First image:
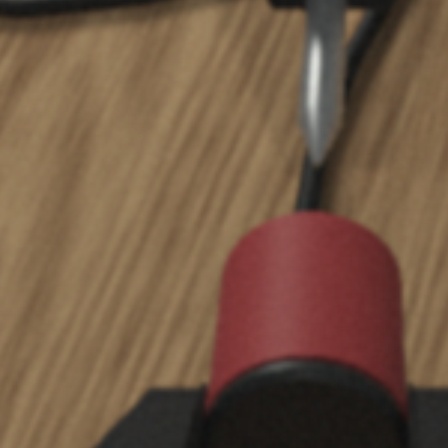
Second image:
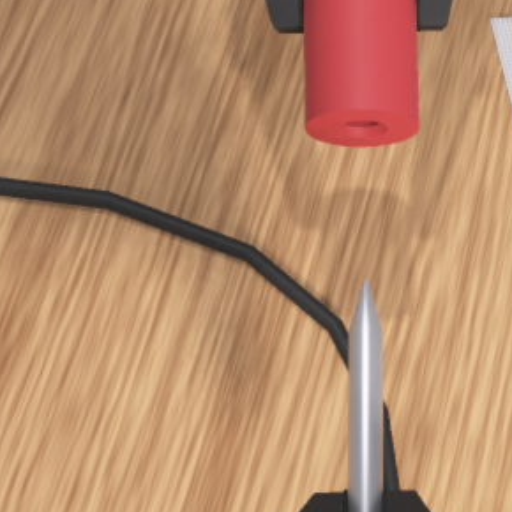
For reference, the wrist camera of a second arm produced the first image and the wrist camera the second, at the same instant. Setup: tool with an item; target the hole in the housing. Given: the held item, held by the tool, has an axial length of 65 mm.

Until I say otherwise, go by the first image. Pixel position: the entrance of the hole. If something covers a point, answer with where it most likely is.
(312, 285)

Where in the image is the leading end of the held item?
(316, 164)

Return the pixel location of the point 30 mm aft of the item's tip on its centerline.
(325, 31)

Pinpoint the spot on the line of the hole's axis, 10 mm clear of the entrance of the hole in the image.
(314, 232)

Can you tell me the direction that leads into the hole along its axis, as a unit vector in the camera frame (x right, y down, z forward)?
[0.00, 0.57, -0.82]

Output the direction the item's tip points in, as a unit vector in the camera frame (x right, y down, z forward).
[-0.02, 0.63, -0.78]

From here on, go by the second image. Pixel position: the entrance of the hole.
(362, 129)

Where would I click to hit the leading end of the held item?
(365, 280)

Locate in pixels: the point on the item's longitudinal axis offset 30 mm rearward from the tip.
(365, 451)

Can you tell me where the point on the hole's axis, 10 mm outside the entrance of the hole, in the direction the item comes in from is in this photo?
(363, 184)

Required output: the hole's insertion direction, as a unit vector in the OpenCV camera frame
[-0.02, -1.00, 0.09]

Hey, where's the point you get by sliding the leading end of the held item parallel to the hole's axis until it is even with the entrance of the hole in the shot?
(363, 132)

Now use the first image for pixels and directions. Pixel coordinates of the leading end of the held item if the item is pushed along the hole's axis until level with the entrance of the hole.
(311, 297)

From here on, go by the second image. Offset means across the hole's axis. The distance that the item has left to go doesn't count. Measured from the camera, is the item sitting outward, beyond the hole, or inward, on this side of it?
Outward

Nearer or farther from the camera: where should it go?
nearer

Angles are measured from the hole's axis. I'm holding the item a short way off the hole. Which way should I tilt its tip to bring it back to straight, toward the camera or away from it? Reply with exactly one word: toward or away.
toward

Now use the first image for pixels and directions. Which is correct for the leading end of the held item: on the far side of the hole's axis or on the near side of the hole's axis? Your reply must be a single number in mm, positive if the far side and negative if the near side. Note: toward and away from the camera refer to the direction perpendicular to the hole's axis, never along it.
1.7

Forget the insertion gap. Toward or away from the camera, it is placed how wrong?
Too far away from the camera
